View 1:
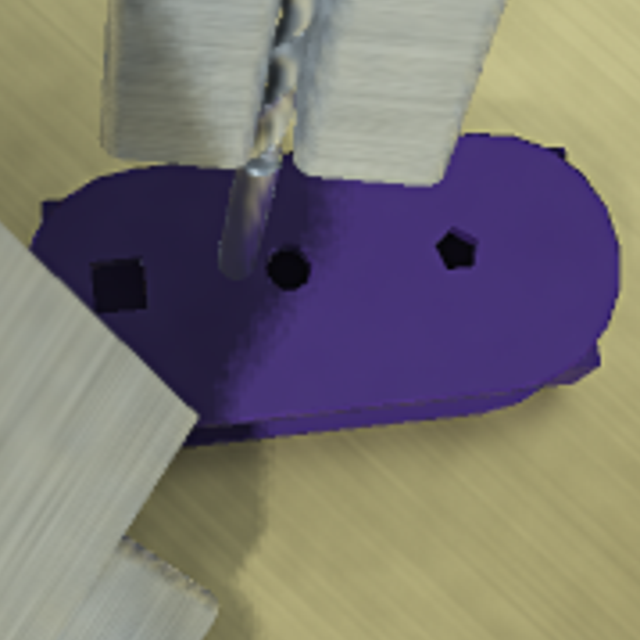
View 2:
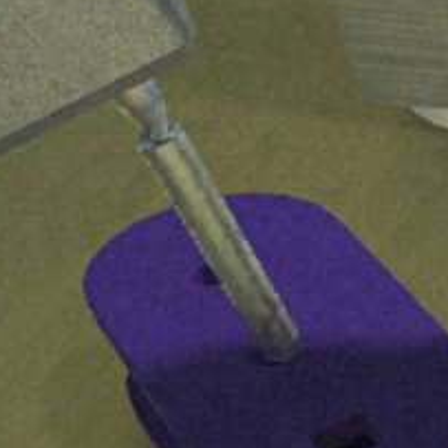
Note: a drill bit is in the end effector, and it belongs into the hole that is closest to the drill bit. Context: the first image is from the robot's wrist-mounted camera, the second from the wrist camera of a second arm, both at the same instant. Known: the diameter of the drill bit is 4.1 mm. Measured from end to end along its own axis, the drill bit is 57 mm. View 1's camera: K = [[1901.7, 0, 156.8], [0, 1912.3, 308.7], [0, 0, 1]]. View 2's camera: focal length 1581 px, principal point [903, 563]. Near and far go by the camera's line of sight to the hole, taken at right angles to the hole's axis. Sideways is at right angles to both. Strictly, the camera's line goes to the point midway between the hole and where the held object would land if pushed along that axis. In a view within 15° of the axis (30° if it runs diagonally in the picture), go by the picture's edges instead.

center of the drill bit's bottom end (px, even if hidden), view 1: [236, 263]
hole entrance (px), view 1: [289, 267]
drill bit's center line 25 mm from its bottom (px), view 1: [259, 158]
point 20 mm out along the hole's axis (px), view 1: [312, 220]
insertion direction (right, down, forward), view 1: [-0.04, 0.21, 0.98]
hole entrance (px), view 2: [275, 350]
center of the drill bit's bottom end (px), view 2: [286, 351]
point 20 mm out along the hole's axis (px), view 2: [216, 179]
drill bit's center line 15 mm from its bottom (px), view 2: [214, 230]
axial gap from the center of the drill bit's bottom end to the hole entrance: 0.34 cm
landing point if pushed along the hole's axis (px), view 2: [295, 379]
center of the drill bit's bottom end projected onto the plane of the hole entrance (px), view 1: [233, 270]
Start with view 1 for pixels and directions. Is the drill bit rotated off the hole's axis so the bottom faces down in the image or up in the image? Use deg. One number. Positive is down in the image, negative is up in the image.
10
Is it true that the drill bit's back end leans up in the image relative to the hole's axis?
yes
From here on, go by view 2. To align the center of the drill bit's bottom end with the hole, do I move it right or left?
left
